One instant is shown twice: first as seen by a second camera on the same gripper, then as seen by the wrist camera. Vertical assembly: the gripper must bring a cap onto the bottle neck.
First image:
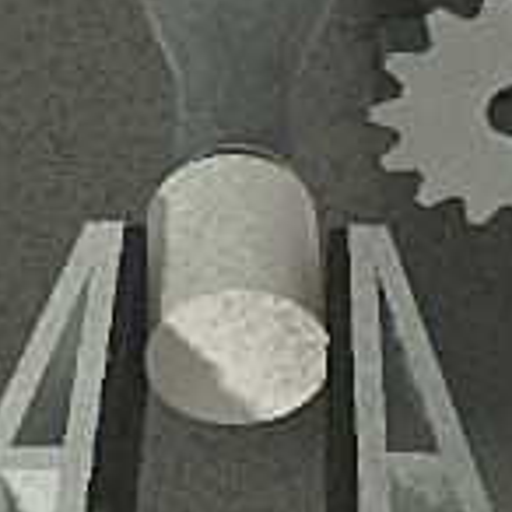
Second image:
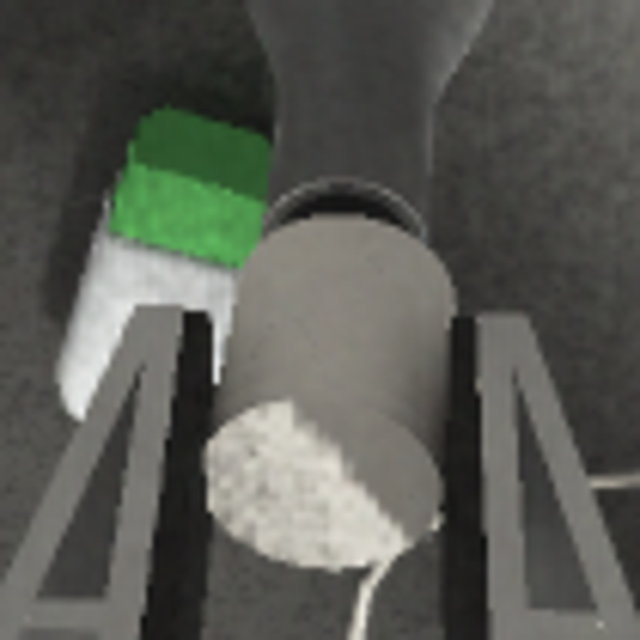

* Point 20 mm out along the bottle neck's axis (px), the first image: (236, 326)
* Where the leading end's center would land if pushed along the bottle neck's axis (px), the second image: (349, 258)
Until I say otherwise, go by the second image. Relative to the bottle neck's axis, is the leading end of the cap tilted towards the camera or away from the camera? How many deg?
1° towards
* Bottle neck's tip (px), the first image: (236, 197)
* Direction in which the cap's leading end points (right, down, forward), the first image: [-0.05, -0.66, 0.75]
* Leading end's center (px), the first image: (231, 220)
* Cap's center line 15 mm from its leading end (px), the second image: (328, 431)
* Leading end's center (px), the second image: (346, 299)
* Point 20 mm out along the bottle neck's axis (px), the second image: (328, 419)
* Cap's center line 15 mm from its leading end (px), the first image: (236, 318)
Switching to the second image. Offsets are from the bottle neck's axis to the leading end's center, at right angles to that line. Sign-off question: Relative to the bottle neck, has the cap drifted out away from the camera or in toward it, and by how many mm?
Out away from the camera, 1.0 mm
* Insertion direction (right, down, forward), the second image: [0.04, -0.67, 0.74]
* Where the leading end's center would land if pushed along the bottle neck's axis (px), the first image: (231, 189)
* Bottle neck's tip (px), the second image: (343, 248)
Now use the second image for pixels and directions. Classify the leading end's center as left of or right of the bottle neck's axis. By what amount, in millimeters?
0.6 mm right
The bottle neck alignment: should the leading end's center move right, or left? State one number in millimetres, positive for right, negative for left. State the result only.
-0.6
